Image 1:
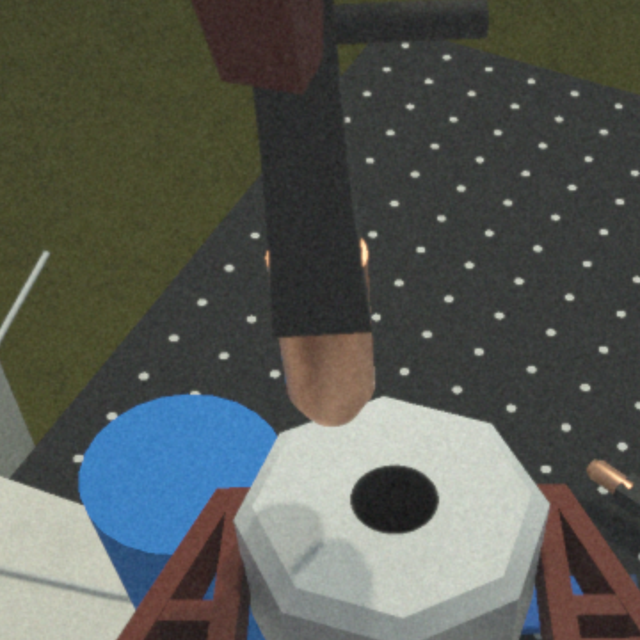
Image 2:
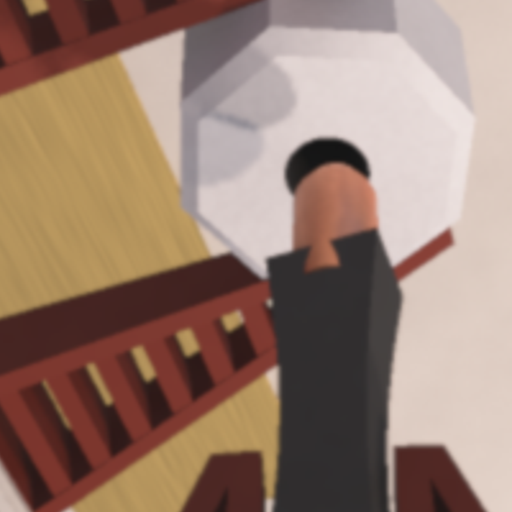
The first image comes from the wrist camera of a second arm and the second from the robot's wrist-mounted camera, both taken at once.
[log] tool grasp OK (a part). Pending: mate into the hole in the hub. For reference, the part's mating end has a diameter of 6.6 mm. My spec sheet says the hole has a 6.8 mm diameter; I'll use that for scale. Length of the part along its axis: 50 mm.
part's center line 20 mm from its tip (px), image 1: [309, 186]
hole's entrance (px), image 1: [394, 498]
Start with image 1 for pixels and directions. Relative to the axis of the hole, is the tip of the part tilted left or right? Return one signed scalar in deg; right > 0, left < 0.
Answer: 2
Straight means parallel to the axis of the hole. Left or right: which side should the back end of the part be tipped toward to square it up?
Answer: Right
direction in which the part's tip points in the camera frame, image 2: [-0.01, -0.74, 0.67]
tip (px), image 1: [333, 405]
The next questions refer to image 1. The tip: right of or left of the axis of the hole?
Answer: left
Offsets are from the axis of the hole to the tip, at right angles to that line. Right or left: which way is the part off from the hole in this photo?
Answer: It's off to the left.
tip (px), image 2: [335, 187]
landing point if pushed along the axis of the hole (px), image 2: [332, 122]
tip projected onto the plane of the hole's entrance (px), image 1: [338, 482]
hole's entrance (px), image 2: [327, 174]
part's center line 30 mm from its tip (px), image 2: [333, 444]
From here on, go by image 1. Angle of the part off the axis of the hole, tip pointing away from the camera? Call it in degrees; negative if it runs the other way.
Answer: 2
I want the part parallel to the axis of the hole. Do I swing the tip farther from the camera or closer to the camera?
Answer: closer
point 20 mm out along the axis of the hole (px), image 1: [394, 314]
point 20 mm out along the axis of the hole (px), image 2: [334, 324]
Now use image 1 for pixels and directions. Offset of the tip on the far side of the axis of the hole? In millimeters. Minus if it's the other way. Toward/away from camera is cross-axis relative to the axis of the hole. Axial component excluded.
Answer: 1.9
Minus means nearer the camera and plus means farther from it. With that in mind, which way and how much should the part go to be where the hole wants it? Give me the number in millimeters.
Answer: -1.9 mm
